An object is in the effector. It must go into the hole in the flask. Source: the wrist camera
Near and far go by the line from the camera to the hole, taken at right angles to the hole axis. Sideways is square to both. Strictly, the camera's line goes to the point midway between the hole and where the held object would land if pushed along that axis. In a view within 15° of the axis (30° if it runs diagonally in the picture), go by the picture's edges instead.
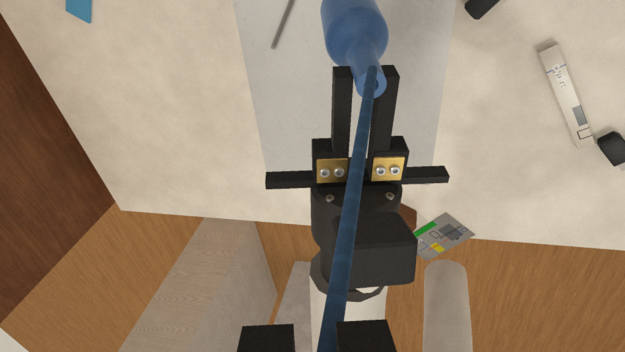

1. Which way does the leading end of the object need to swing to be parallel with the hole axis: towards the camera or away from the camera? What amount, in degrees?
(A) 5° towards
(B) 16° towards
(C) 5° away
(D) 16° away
A
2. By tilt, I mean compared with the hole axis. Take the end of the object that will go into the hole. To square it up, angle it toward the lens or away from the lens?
Toward the lens
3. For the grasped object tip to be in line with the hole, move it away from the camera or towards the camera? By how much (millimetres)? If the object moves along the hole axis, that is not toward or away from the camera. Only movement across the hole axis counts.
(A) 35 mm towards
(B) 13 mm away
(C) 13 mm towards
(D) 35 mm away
B
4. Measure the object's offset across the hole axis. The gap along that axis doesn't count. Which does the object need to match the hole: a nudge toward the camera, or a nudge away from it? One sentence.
It needs a nudge away from the camera.
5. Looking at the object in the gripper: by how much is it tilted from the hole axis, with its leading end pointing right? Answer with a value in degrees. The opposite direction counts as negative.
12
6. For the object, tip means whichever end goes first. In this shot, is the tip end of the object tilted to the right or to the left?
It's tilted to the right.
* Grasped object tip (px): [372, 70]
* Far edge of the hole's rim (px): [373, 91]
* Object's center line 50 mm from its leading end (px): [360, 145]
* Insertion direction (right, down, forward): [-0.04, -0.67, 0.74]
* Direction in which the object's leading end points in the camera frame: [0.19, -0.66, 0.73]
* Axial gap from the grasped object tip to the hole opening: 11 mm
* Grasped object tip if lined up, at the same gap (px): [375, 98]
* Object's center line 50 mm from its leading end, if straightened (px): [398, 147]
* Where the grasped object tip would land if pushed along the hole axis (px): [368, 57]
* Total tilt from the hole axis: 13°
